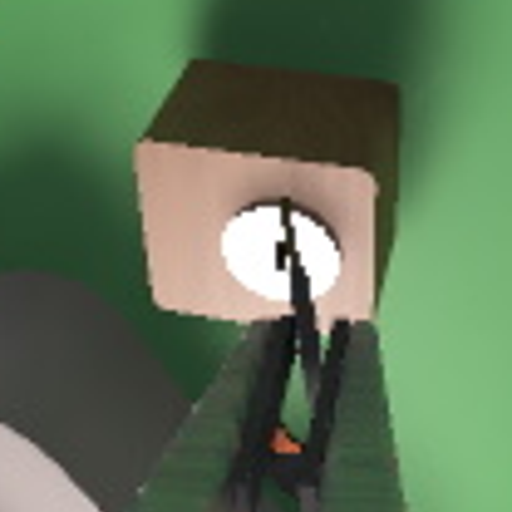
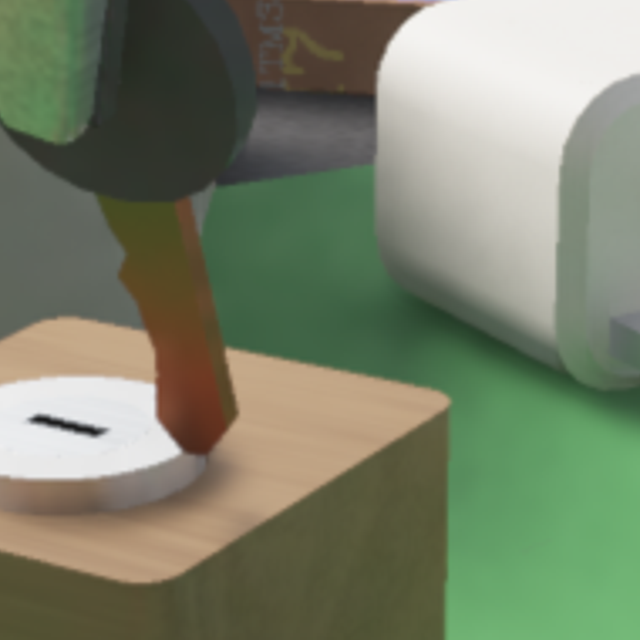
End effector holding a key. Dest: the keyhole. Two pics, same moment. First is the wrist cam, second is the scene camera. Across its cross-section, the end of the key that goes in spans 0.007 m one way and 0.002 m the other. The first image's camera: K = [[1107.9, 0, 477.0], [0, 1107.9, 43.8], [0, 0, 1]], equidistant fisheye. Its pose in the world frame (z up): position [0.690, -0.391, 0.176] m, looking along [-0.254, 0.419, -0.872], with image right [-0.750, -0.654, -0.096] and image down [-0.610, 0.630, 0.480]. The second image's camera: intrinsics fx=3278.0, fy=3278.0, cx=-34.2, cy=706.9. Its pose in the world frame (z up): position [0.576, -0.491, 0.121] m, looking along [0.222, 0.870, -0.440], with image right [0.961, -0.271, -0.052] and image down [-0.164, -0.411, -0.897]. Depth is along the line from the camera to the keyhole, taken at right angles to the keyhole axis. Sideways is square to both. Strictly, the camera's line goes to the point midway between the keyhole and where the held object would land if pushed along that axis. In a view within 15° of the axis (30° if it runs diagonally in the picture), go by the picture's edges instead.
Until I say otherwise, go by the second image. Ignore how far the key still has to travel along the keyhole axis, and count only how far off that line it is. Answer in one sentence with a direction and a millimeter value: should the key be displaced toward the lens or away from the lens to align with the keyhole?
It should be displaced 8.9 mm away from the lens.
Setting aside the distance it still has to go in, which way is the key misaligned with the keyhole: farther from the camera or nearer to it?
Nearer
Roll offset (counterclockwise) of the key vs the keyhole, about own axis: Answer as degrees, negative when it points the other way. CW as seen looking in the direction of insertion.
5
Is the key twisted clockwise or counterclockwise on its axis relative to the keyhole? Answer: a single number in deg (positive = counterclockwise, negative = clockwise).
5
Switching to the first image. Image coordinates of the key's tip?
[283, 203]
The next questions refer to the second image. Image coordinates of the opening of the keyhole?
[67, 426]
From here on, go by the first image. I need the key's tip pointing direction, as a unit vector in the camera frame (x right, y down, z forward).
[-0.24, -0.47, 0.85]
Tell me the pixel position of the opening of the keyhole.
[280, 256]
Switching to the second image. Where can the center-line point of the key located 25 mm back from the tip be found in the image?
[134, 174]
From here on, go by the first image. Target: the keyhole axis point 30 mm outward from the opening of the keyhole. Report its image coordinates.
[237, 373]
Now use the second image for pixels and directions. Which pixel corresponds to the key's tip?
[199, 446]
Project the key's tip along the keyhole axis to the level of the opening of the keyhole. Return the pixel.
[200, 464]
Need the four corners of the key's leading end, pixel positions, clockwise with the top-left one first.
[193, 436], [218, 440], [205, 457], [181, 453]
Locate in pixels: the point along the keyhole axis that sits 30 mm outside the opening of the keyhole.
[52, 47]
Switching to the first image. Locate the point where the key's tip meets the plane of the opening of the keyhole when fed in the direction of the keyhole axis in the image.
[285, 198]
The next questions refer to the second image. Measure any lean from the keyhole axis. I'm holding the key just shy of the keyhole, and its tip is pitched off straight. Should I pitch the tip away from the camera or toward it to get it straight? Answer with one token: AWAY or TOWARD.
TOWARD
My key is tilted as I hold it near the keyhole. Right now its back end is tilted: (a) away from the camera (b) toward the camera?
b
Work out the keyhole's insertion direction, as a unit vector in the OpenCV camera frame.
[0.05, 0.90, 0.44]
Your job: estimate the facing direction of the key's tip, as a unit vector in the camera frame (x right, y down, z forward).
[0.23, 0.71, 0.66]
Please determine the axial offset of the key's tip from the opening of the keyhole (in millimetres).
1.4 mm
